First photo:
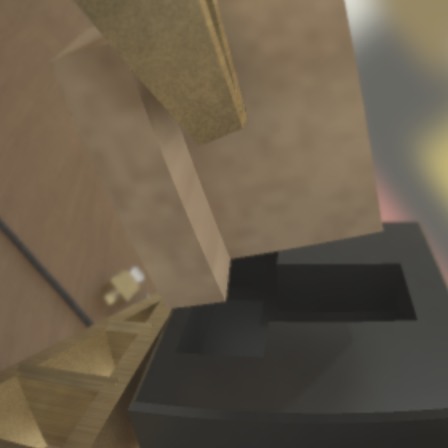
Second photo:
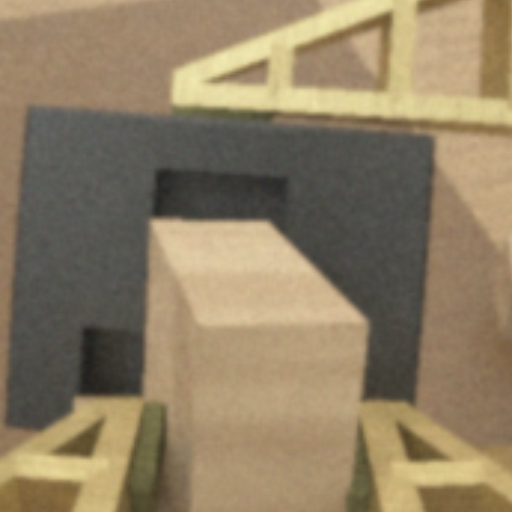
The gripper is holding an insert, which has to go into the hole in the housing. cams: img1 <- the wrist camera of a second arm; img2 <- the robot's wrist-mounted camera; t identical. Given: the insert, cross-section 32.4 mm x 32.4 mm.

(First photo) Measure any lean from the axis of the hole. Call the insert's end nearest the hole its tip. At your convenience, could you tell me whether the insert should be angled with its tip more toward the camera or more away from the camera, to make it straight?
Toward
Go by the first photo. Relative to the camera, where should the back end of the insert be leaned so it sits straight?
Away from the camera
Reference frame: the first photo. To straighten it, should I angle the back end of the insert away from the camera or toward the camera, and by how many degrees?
Away from the camera, 14 degrees
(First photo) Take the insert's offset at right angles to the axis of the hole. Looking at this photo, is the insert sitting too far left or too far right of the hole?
It's sitting too far left.
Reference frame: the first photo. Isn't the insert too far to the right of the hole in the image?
No
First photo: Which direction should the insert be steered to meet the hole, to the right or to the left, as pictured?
It should be steered to the right.
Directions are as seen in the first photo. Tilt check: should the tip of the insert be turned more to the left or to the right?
left
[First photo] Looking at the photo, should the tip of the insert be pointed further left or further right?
It should be pointed further left.
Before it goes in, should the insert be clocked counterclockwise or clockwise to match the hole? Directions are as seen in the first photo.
clockwise
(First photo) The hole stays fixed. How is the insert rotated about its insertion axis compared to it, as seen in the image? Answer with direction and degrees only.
counterclockwise 2 degrees
